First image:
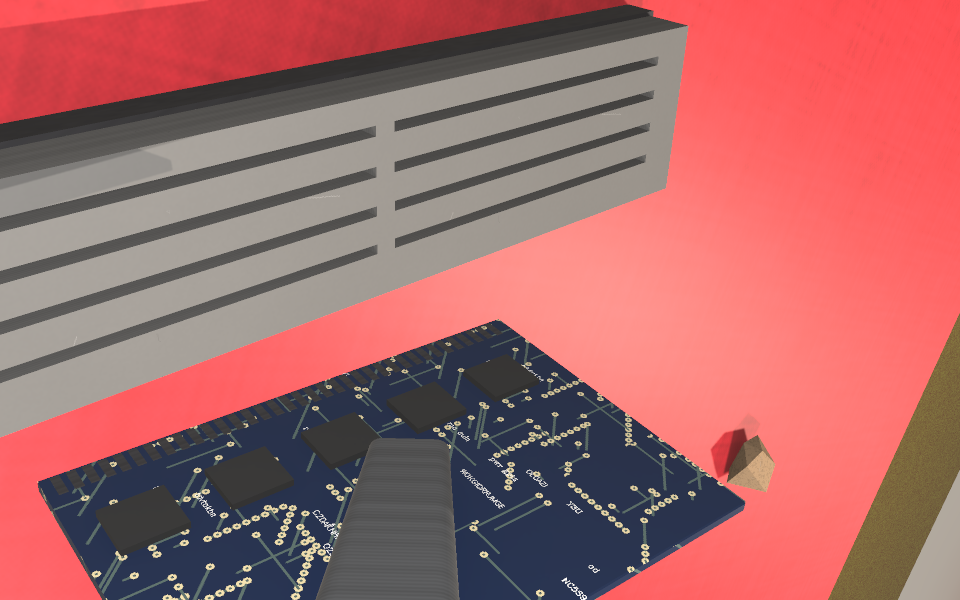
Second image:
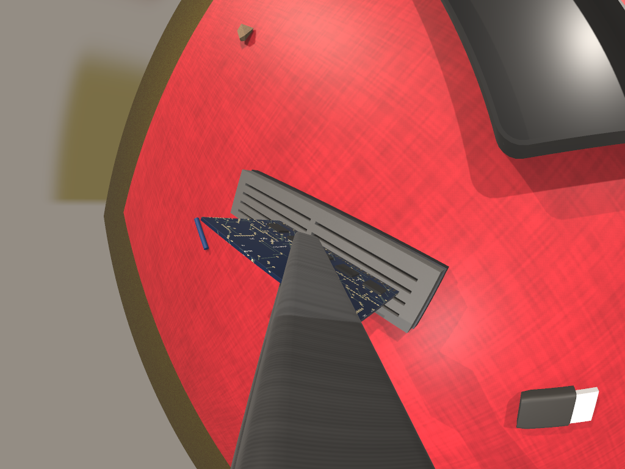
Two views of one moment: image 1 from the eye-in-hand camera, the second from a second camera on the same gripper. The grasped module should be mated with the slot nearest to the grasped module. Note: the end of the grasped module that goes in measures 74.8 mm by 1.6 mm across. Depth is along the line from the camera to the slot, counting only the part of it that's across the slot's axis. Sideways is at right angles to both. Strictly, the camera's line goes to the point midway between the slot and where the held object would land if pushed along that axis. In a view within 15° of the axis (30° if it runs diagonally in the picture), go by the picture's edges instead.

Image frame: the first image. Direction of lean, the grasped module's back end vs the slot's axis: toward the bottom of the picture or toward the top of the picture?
Down

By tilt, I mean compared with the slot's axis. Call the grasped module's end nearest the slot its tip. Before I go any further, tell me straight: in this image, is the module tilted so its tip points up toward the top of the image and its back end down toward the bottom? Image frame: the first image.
Yes

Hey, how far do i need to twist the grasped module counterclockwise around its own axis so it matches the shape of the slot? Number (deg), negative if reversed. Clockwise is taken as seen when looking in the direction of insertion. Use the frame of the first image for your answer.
1

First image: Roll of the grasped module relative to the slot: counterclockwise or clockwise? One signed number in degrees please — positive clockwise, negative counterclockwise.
1
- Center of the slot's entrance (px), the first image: x=196, y=310
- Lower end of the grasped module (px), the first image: x=300, y=392
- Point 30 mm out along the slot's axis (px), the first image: x=297, y=389
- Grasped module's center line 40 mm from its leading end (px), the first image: x=467, y=561
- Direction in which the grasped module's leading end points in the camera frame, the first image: [-0.62, -0.45, 0.64]
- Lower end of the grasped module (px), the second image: x=332, y=253
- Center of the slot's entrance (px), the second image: x=361, y=249
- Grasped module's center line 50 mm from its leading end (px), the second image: x=263, y=263
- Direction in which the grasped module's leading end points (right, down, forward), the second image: [0.54, -0.01, 0.84]
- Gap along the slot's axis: 30.9 mm
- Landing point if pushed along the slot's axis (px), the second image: x=362, y=249
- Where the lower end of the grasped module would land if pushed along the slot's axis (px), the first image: x=196, y=310
